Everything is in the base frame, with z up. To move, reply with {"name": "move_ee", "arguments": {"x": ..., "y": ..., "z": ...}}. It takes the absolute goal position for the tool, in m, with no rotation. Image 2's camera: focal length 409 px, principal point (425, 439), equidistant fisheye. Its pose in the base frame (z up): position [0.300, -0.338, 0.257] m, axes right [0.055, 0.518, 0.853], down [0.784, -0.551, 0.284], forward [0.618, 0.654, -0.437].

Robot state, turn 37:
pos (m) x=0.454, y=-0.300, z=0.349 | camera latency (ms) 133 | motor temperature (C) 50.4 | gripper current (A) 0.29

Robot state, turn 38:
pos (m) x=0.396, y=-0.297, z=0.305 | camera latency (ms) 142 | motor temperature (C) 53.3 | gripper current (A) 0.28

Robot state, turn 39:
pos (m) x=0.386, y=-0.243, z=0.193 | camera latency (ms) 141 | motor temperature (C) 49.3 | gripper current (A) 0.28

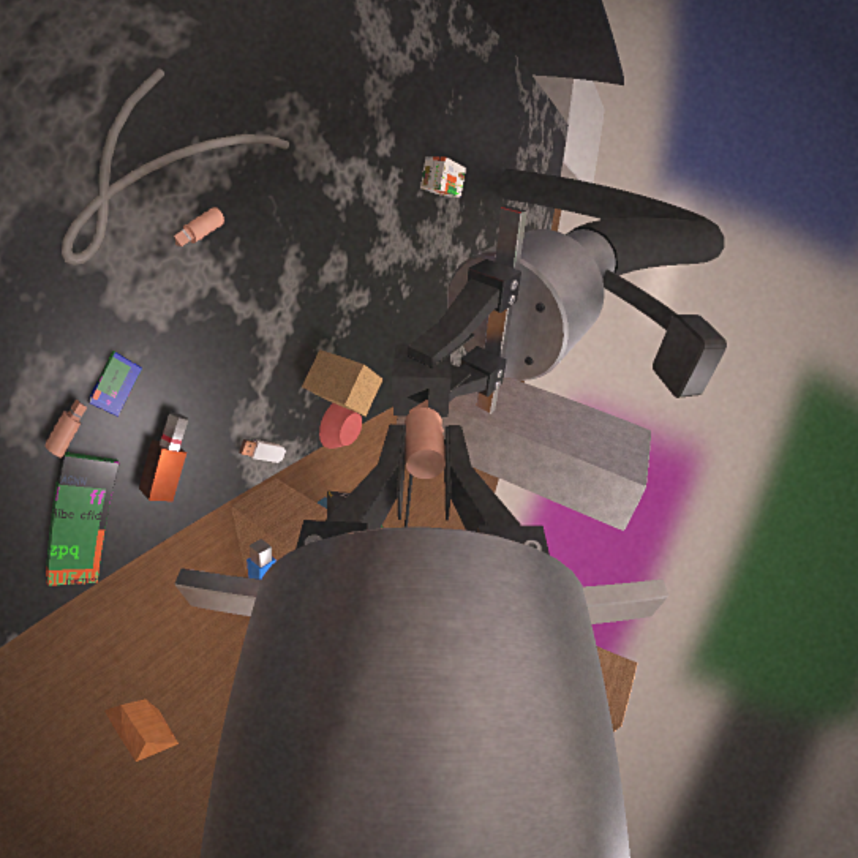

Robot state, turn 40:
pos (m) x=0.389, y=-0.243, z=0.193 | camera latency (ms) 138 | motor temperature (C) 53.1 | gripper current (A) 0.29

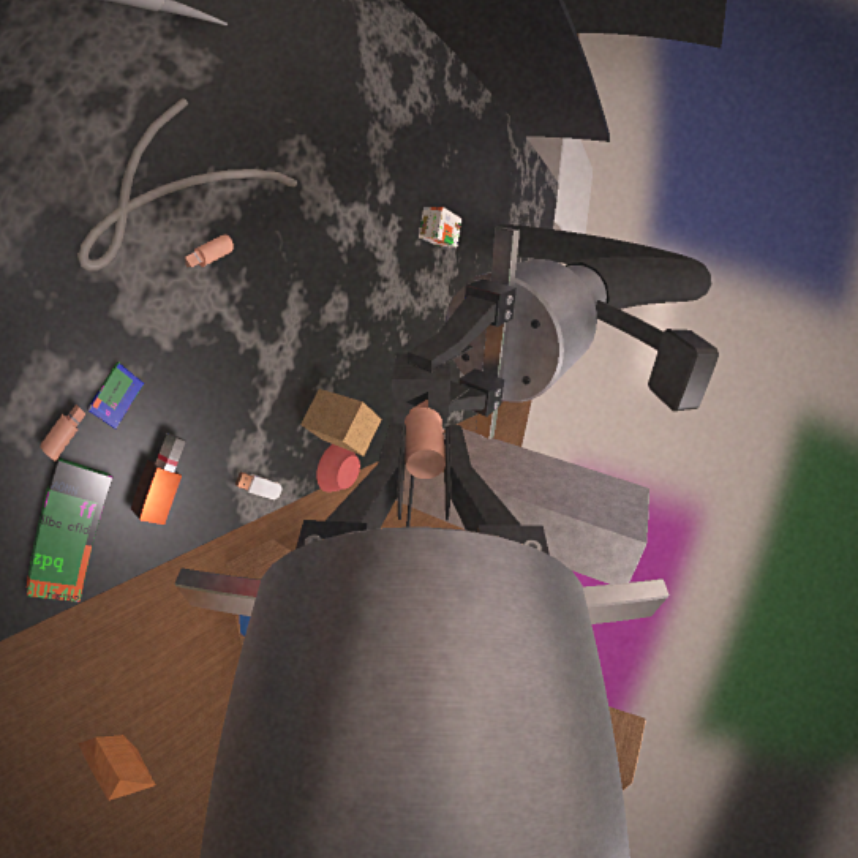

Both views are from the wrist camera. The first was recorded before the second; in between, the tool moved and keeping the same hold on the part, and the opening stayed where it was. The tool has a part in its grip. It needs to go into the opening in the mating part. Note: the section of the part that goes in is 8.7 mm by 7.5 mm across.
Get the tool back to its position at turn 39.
{"name": "move_ee", "arguments": {"x": 0.386, "y": -0.243, "z": 0.193}}

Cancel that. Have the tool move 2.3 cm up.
{"name": "move_ee", "arguments": {"x": 0.389, "y": -0.243, "z": 0.216}}
